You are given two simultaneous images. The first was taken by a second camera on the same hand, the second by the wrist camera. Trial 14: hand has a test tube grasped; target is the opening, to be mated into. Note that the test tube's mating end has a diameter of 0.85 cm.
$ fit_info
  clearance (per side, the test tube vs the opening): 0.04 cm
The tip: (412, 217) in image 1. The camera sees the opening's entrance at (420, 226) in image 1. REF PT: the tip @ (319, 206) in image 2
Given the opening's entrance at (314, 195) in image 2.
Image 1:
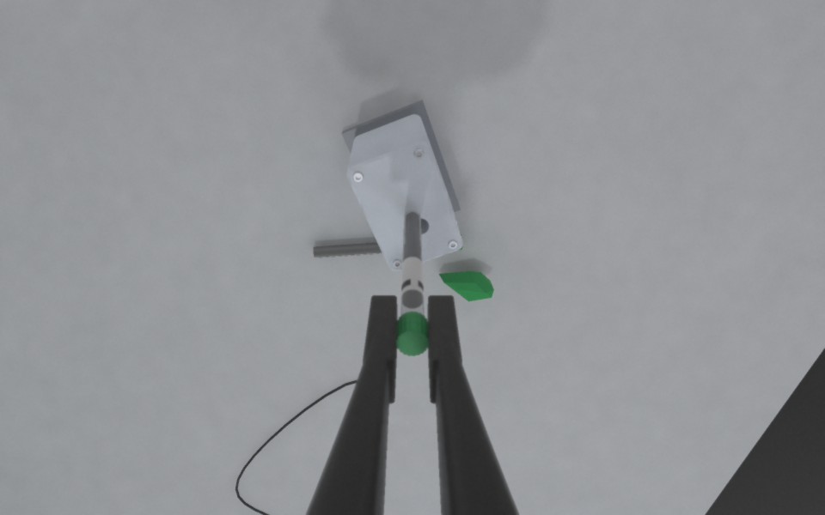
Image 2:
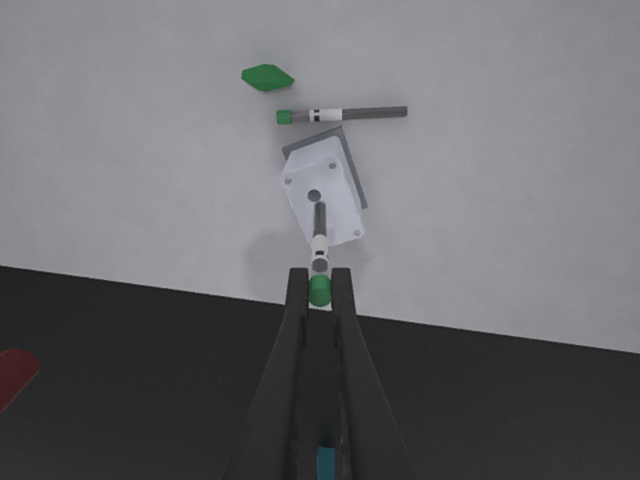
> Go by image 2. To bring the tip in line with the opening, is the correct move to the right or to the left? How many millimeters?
Left, 5 mm
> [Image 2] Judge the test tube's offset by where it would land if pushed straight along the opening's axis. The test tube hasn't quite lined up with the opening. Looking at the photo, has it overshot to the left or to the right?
It has overshot to the right.
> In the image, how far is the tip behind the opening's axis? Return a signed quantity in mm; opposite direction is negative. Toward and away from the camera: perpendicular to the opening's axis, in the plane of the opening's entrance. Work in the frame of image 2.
6
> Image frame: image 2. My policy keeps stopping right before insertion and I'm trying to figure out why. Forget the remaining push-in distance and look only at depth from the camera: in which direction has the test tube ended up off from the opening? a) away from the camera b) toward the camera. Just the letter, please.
a
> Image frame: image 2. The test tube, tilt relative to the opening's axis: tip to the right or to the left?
Left
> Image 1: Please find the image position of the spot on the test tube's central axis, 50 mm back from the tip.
(412, 266)
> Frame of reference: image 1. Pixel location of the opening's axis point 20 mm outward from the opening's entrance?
(422, 244)
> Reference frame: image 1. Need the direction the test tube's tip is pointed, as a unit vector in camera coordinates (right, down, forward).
[0.00, -0.49, 0.87]
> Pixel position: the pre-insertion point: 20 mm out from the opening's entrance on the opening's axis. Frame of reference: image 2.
(312, 207)
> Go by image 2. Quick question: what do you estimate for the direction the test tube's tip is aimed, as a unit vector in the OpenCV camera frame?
[0.00, -0.49, 0.87]
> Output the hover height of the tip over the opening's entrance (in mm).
2 mm
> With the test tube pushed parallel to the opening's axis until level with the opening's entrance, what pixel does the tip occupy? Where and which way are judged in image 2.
(320, 204)
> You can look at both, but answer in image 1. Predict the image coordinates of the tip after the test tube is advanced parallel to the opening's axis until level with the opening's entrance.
(412, 215)
